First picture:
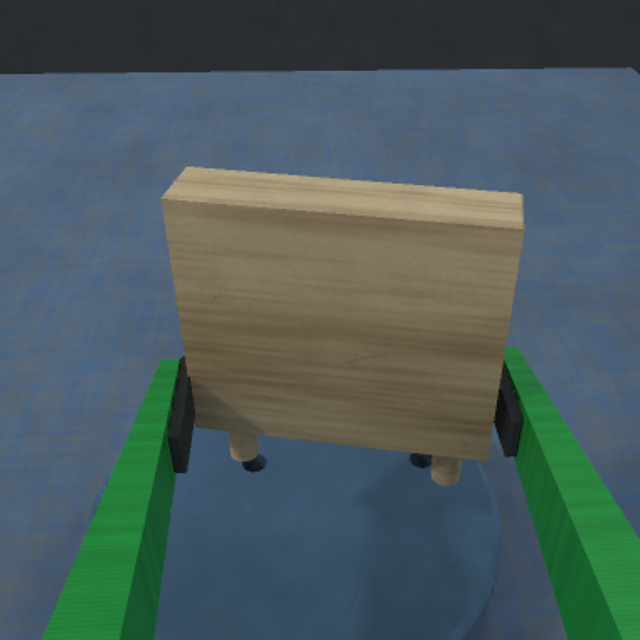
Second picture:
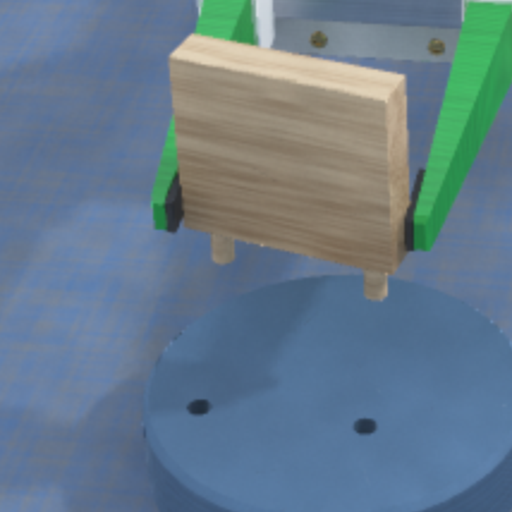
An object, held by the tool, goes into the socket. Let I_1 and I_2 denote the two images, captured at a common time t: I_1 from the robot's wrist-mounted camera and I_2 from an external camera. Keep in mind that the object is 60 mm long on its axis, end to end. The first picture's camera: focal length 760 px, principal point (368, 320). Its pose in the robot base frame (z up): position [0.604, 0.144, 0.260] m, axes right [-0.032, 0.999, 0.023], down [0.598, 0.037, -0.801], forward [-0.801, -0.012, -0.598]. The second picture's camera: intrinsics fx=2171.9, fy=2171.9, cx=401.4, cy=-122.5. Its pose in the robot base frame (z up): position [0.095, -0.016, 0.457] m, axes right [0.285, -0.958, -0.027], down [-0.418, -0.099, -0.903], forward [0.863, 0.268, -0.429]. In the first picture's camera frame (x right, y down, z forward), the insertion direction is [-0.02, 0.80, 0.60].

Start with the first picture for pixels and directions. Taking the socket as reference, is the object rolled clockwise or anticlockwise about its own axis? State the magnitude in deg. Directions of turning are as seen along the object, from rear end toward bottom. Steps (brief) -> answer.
Across its bottom, its midline runs from (231, 452) to (458, 479)
Matched to the socket, that would run from (227, 468) to (457, 462)
So it's rolled about 11° clockwise
Final answer: 11° clockwise

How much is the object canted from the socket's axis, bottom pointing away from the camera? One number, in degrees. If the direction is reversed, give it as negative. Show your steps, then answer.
If it were straight, the object would be seen about 42° from end-on
It's seen about 43° from end-on
Its rear end leans 43 - 42 = 1° further from the camera, so its bottom points nearer to the camera
Final answer: -1

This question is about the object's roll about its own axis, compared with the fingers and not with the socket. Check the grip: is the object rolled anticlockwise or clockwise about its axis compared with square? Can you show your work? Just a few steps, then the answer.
Across its bottom, its midline runs from (231, 452) to (458, 479)
Square in the fingers, that would run from (227, 471) to (457, 459)
So it's rolled about 13° clockwise
Final answer: clockwise

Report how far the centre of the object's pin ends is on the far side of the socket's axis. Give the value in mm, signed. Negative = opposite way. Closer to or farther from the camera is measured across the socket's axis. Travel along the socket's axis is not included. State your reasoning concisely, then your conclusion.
The first picture: bottom at (343, 465), socket at (338, 460)
The second picture: bottom at (298, 276), socket at (281, 416)
Let g be the gap along the axis, d the offset away from the first picture's camera, and s the offset to the right in the first picture
s ≈ 1.1 mm
In the first picture it looks -0.9 mm out along the axis: 0.68 g + 0.73 d = -0.9
In the second picture it looks 32.4 mm out along the axis: 0.78 g - 0.6 d + 0.2 s = 32.4
Solving: g = 23.5 mm, d = -23.1 mm
Final answer: -23.1
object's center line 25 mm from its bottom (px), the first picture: (343, 368)
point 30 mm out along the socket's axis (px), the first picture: (338, 366)
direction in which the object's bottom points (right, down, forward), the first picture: [-0.02, 0.81, 0.58]
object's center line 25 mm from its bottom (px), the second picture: (293, 190)
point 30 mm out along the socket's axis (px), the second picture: (275, 313)
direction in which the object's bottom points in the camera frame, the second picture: [0.03, 0.89, 0.45]
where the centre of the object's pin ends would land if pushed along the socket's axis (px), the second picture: (303, 356)
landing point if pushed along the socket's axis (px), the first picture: (343, 539)

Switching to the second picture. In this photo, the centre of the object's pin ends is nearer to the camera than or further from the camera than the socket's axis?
further

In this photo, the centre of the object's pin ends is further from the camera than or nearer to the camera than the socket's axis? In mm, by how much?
22.3 mm further
